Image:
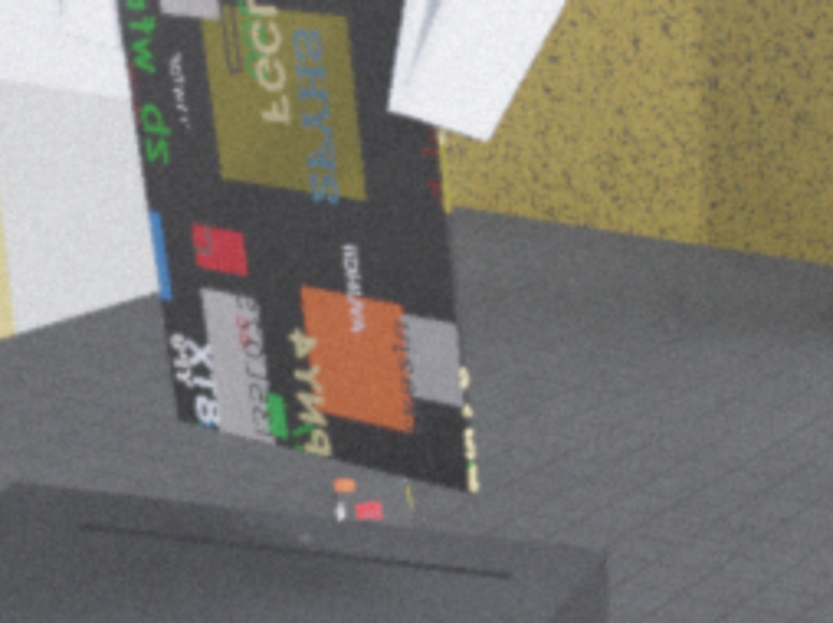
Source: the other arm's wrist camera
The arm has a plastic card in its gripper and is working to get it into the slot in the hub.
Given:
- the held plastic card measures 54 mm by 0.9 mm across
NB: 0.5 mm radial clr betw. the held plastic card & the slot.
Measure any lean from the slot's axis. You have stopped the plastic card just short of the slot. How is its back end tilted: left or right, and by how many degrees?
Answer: Left, 3°
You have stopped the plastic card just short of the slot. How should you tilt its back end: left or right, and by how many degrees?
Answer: Right, 3°
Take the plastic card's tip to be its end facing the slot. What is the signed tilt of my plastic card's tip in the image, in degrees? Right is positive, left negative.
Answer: 3°
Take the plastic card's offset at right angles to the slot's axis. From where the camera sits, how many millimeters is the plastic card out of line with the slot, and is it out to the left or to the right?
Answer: 4.0 mm, to the right
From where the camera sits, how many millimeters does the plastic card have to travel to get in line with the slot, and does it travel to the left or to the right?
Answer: 4.0 mm, to the left
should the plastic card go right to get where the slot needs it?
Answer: no
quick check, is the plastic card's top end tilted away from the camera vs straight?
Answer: yes
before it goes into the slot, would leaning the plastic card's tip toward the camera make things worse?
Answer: yes
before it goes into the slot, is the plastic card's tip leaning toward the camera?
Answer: yes
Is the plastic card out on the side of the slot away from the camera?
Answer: Yes
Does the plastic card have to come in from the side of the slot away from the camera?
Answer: Yes
